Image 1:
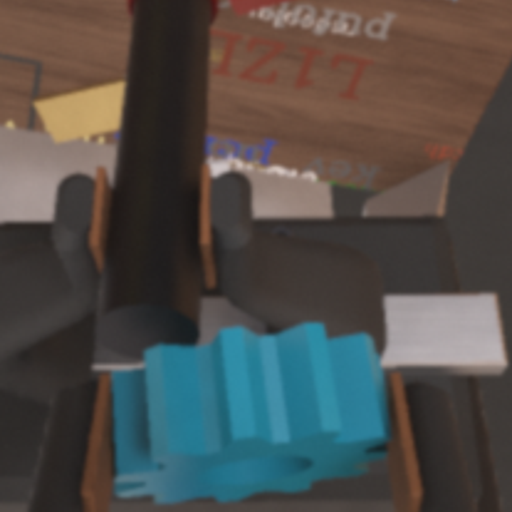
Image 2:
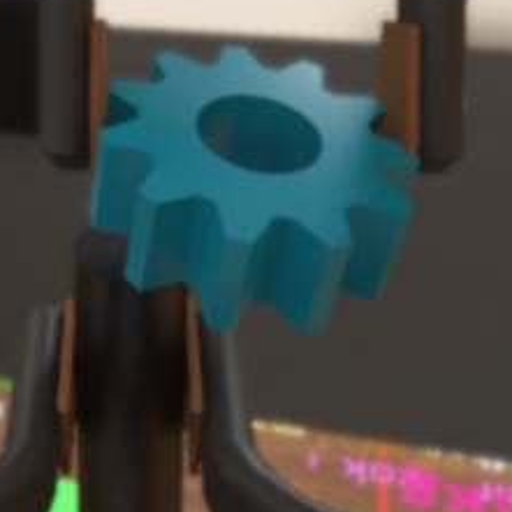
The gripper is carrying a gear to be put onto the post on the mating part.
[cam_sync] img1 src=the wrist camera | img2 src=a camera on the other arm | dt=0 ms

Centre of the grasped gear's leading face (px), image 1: (243, 371)
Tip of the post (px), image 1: (147, 333)
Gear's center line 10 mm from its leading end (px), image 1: (255, 464)
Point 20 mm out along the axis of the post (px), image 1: (134, 509)
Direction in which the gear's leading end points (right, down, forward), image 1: [-0.12, -0.82, 0.56]
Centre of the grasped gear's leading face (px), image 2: (239, 213)
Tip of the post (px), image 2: (130, 248)
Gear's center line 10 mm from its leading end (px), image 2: (257, 137)
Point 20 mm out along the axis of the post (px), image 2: (131, 72)
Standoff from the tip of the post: 0.5 cm
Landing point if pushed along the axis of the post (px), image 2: (238, 252)
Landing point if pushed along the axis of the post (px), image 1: (243, 335)

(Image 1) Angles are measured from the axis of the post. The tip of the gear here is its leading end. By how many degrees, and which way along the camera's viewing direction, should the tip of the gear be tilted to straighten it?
12° away from the camera

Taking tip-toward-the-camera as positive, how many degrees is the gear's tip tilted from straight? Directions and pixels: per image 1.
12 degrees

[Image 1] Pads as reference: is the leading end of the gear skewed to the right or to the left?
Left

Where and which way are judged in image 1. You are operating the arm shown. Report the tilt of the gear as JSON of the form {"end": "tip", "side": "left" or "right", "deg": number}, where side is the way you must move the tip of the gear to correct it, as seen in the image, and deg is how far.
{"end": "tip", "side": "right", "deg": 8}

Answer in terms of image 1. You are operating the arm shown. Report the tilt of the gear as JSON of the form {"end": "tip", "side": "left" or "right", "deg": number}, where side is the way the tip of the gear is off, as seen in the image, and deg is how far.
{"end": "tip", "side": "left", "deg": 8}

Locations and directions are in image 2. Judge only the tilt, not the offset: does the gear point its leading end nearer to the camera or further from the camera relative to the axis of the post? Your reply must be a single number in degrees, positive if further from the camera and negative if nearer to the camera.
+12

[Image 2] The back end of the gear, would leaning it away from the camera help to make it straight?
Yes

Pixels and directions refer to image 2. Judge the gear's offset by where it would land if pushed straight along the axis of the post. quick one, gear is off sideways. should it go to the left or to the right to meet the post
to the left
